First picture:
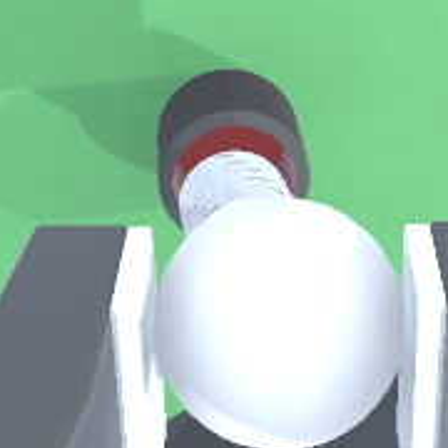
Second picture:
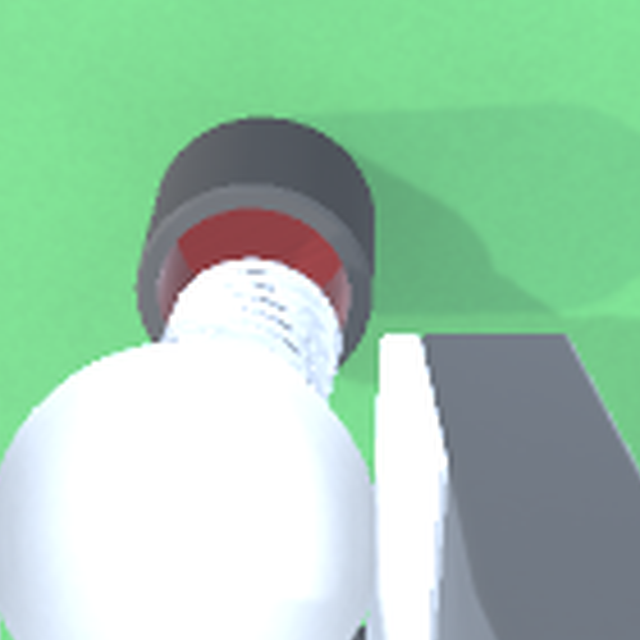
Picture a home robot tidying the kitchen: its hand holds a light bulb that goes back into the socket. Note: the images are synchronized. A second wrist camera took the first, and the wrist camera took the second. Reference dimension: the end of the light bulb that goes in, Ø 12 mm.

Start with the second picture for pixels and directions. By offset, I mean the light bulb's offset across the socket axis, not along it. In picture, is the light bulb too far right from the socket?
Yes
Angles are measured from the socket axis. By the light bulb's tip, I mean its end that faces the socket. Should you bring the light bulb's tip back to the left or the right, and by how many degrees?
The left, 6°
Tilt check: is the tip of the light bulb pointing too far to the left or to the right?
right
